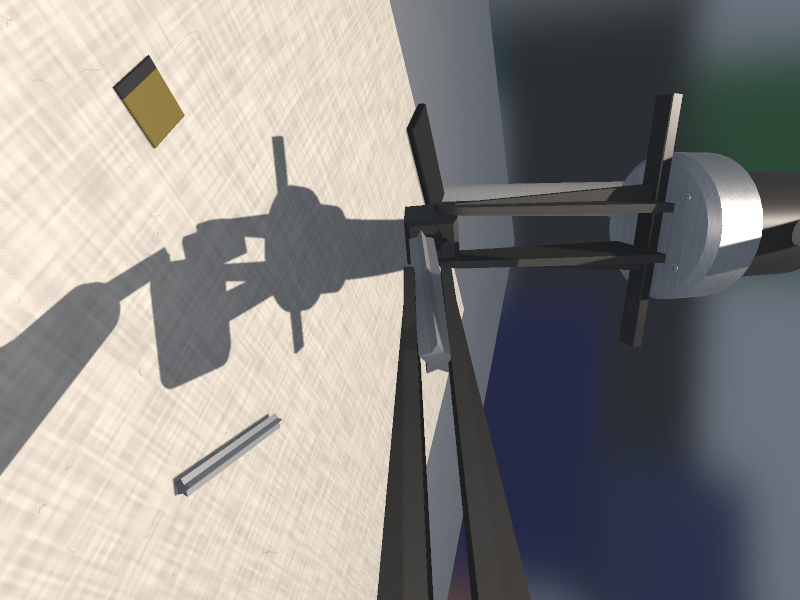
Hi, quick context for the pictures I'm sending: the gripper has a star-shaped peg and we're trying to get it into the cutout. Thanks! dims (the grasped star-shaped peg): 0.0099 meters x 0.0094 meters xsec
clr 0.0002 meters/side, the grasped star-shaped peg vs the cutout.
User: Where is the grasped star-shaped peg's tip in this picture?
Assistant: (421, 242)
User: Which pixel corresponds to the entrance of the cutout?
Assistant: (436, 241)
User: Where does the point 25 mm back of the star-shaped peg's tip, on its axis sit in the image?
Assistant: (424, 268)
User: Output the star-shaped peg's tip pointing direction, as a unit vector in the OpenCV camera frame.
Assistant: [-0.02, -0.47, 0.88]
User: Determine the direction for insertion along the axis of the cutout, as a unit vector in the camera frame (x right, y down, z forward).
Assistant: [0.02, -0.33, 0.94]
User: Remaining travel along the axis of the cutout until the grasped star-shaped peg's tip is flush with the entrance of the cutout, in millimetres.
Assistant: Hard to tell when looking along the axis: probably 4 to 28 mm. A side view would help.
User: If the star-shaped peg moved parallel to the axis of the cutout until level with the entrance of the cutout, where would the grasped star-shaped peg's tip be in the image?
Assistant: (420, 236)
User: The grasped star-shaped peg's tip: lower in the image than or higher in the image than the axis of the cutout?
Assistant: Higher
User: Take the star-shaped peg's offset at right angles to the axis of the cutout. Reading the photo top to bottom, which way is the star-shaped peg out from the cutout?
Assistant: Toward the top
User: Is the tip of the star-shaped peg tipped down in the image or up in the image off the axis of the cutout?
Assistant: Up
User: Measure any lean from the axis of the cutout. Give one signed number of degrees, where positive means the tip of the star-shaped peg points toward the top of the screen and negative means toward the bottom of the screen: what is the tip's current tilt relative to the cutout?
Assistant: 9
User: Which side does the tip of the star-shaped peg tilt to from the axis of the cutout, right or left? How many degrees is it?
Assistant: 2 deg left
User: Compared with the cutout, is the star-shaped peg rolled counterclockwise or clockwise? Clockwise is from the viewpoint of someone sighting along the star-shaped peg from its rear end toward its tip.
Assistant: Counterclockwise
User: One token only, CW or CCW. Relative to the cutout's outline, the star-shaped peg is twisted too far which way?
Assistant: CCW
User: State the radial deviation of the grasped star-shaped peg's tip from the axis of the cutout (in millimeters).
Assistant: 7
